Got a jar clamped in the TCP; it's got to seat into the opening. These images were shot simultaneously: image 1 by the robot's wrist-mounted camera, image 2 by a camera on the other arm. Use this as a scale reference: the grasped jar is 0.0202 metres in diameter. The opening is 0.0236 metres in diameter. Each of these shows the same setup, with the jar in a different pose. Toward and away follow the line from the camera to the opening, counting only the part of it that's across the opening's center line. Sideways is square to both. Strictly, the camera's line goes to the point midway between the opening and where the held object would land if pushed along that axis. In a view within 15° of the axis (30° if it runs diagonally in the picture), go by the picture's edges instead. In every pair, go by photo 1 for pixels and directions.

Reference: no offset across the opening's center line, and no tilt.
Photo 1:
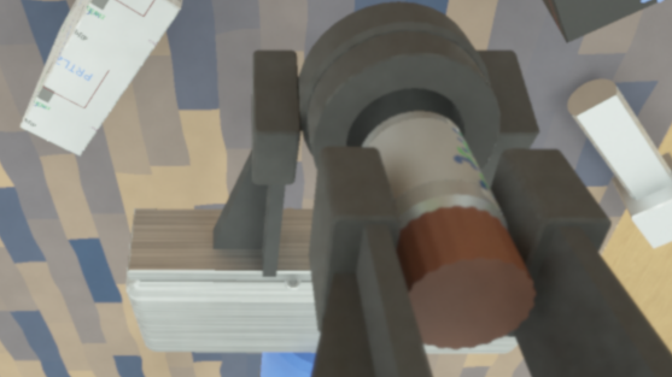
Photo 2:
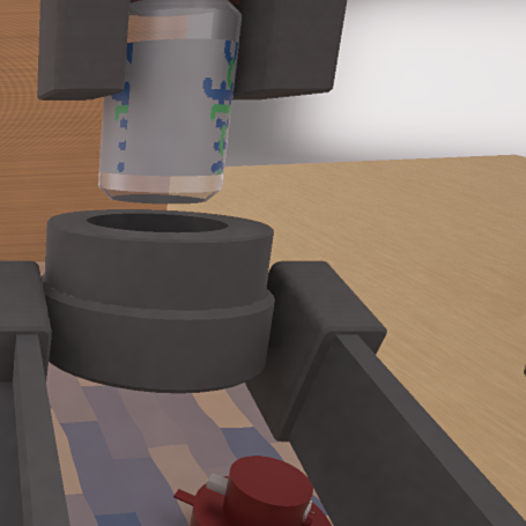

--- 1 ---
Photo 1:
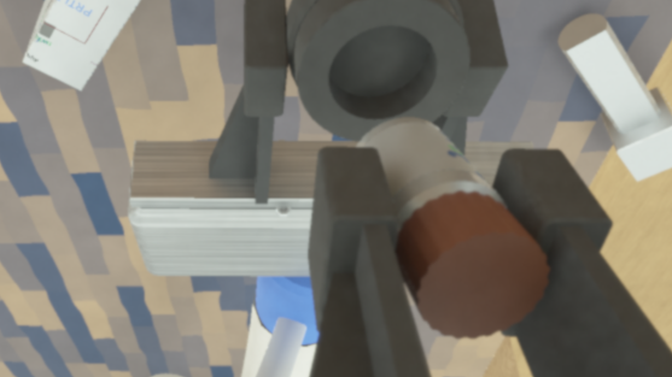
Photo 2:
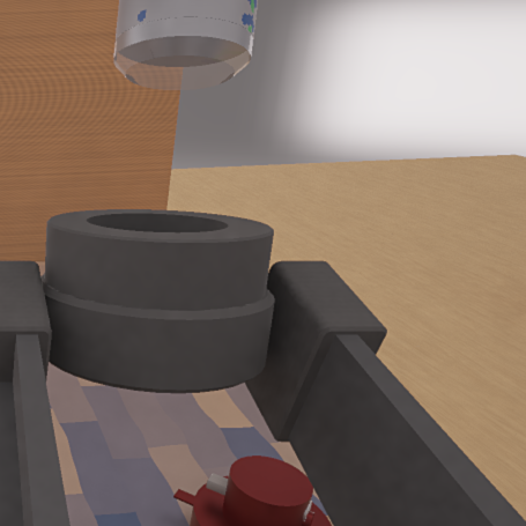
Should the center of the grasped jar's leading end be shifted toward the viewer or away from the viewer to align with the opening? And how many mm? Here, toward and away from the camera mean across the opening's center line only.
toward, 4.8 mm

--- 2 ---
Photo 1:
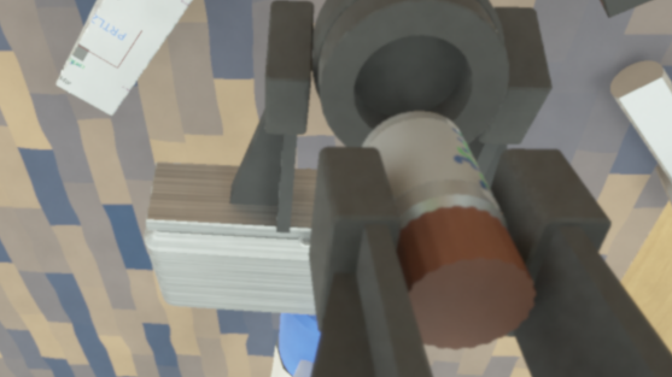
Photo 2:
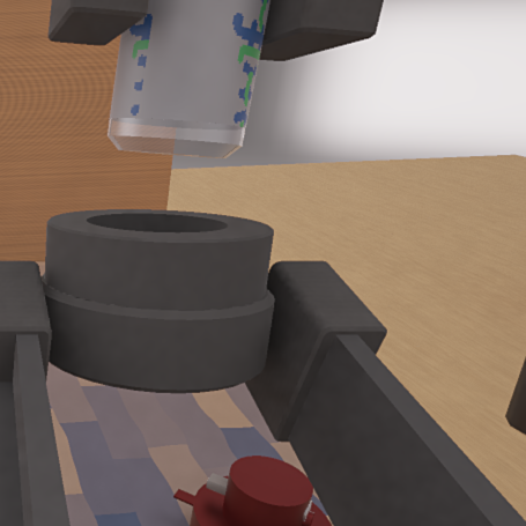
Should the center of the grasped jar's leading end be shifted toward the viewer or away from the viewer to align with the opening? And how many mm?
toward, 6.6 mm
